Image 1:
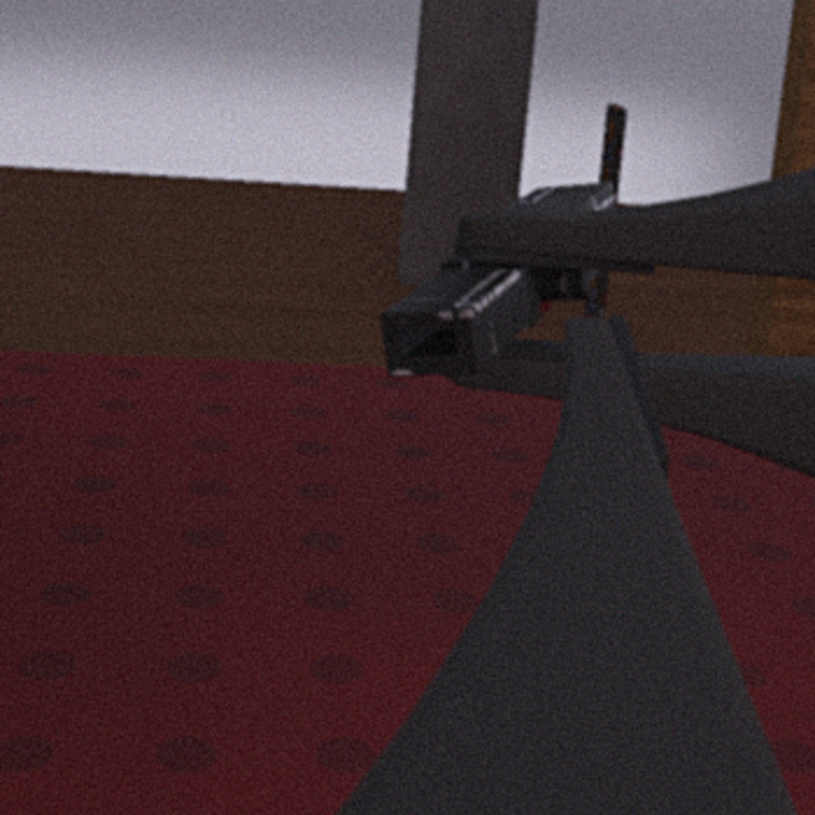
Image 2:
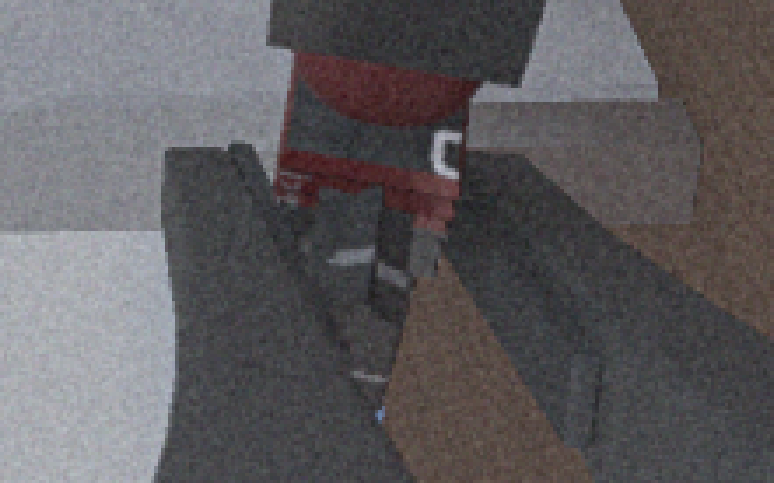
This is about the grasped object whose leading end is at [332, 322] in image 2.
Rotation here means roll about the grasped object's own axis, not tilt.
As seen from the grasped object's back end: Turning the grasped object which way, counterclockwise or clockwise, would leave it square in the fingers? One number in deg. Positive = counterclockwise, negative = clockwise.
14
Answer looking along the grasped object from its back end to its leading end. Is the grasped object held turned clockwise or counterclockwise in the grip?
Clockwise
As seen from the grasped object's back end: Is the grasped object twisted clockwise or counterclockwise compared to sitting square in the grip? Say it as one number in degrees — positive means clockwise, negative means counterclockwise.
14
